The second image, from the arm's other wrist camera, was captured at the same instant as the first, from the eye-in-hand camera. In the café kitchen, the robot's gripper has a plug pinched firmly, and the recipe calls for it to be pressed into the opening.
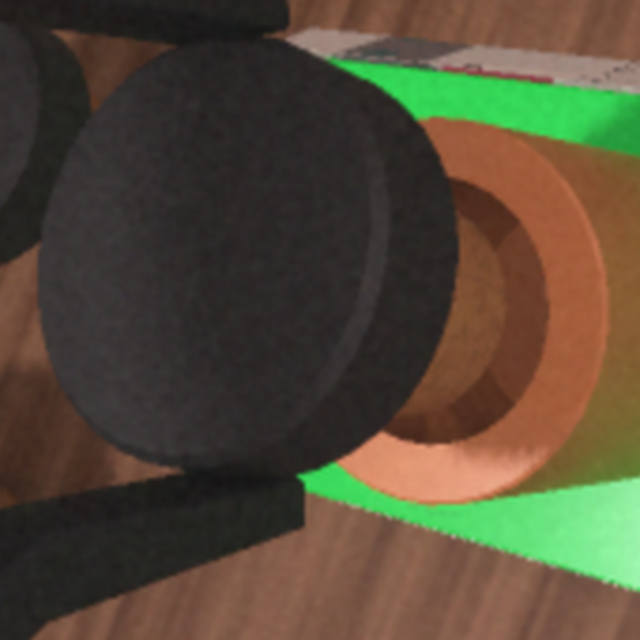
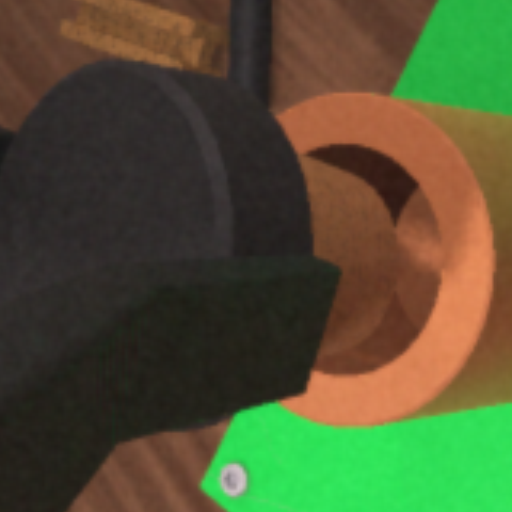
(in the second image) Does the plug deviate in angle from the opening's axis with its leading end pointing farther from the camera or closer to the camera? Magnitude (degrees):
closer, 7.4 deg
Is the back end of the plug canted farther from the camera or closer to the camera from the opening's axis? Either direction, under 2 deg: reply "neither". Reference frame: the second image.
farther
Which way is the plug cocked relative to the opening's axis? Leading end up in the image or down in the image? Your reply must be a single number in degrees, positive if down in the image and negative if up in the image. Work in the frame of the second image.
+3.0
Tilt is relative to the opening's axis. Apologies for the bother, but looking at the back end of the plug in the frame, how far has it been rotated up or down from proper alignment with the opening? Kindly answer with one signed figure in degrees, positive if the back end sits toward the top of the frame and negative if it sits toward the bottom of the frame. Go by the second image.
+3.0°
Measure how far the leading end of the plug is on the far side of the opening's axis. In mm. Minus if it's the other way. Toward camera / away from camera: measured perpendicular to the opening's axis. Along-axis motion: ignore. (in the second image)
0
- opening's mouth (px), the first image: [428, 310]
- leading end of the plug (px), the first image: [411, 309]
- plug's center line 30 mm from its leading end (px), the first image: [217, 251]
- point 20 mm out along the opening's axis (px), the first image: [307, 305]
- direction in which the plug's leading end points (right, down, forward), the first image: [0.58, 0.19, 0.79]
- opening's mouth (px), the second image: [339, 259]
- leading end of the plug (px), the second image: [325, 261]
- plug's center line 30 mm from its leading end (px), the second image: [117, 246]
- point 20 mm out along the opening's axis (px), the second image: [229, 260]
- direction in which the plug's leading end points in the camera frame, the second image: [0.73, 0.07, 0.68]
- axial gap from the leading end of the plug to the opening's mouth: 3 mm
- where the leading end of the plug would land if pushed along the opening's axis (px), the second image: [338, 261]
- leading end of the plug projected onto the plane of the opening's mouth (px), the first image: [426, 310]
